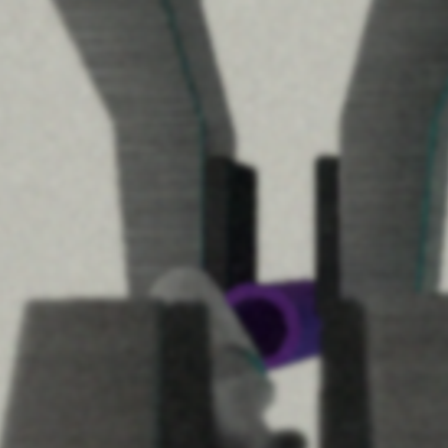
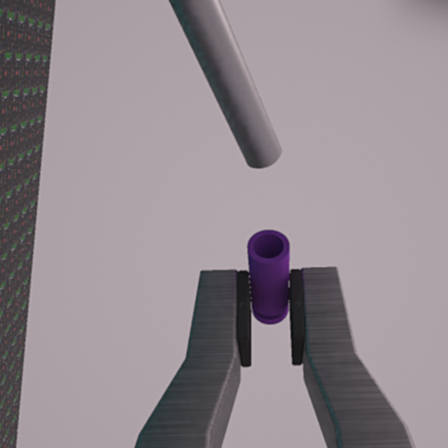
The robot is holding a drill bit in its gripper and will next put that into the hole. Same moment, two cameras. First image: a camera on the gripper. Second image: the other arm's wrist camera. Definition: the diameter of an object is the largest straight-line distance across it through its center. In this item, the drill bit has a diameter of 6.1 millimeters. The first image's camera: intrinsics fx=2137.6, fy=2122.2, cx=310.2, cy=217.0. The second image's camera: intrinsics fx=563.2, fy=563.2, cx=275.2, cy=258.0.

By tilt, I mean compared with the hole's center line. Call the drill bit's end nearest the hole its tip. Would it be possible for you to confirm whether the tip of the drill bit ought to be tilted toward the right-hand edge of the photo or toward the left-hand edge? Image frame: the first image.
It ought to be tilted toward the right-hand edge.
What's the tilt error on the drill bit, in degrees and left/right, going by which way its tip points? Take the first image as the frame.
19° left
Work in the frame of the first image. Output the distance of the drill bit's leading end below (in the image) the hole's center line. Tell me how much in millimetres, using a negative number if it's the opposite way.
-3.5
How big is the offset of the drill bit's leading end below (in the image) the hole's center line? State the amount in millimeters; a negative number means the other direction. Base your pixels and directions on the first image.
-3.5
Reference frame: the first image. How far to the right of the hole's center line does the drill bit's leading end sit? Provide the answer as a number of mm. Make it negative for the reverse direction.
0.1
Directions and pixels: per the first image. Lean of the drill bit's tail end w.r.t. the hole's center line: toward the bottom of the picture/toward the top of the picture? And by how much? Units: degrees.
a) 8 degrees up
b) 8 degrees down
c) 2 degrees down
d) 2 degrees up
b
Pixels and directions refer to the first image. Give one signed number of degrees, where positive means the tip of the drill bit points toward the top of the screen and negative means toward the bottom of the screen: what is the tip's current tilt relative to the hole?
8
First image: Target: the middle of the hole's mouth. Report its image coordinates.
(255, 328)
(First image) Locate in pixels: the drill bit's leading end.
(184, 302)
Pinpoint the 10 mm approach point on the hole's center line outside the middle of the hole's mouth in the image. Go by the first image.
(231, 333)
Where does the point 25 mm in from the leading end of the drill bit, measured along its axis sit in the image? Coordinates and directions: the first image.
(211, 360)
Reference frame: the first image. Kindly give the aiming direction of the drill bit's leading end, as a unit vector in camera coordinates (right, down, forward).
[-0.14, -0.13, 0.98]
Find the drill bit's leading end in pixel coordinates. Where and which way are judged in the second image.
(265, 158)
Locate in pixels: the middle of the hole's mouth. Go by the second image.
(268, 246)
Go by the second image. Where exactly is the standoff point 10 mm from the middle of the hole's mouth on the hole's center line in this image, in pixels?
(267, 213)
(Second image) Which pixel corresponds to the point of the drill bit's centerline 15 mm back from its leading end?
(229, 78)
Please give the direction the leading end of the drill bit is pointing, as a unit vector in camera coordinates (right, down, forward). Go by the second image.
[0.34, 0.66, 0.67]
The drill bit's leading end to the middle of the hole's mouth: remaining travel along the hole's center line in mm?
27.5 mm
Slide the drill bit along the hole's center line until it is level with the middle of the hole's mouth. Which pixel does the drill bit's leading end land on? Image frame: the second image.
(268, 259)
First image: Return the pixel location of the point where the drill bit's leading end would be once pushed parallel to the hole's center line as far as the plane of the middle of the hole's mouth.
(256, 293)
